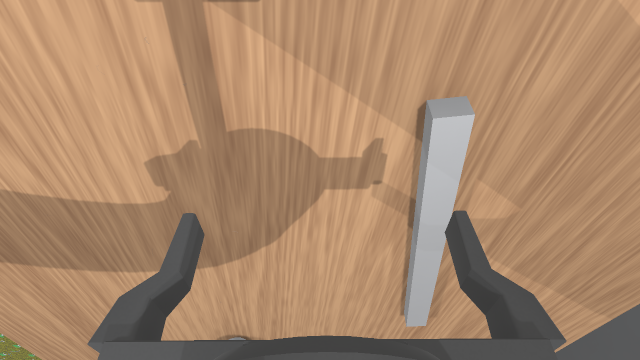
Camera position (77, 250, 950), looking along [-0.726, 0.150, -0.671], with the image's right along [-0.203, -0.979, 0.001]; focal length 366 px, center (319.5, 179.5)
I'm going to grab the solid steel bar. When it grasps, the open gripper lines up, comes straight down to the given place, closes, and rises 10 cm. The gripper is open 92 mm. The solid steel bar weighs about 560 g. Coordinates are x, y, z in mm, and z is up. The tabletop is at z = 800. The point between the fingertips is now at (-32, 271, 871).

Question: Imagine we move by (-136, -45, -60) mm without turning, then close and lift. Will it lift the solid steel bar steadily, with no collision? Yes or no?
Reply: Yes

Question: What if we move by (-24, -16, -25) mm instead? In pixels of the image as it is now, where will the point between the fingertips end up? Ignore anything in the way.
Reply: (368, 205)

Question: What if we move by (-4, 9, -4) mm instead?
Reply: (302, 224)
